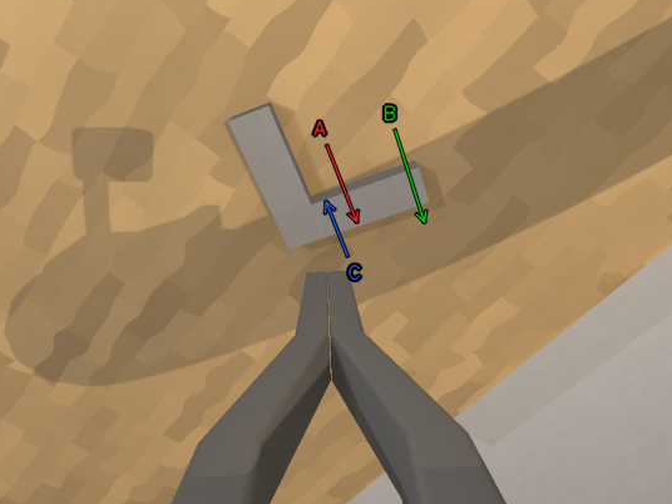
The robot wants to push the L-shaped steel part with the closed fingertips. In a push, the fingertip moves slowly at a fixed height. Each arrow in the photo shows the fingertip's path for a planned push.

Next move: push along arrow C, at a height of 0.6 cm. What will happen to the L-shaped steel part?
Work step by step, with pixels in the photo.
The push goes from (347, 256) to (326, 202).
In the photo, it goes mostly up.
The center of mass is at (319, 188).
The push's line passes through the center of mass.
Pushing up, through the center of mass, slides it with almost no turn.
Answer: It slides along with almost no turn.
